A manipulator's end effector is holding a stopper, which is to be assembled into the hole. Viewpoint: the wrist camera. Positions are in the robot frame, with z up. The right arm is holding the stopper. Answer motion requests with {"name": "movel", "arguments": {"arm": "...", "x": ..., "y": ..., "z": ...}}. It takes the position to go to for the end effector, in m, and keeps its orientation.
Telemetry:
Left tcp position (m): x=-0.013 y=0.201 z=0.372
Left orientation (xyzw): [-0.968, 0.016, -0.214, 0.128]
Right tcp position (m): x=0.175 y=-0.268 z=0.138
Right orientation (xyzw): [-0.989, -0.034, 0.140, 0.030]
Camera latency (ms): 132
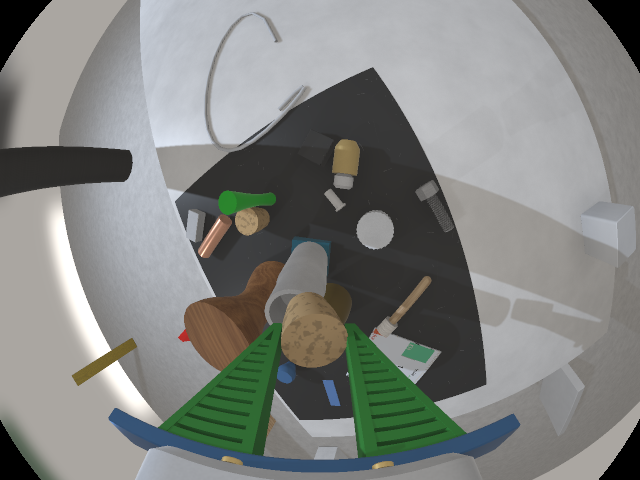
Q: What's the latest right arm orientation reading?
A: [-0.989, -0.034, 0.140, 0.030]

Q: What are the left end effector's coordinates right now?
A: x=-0.013 y=0.201 z=0.372
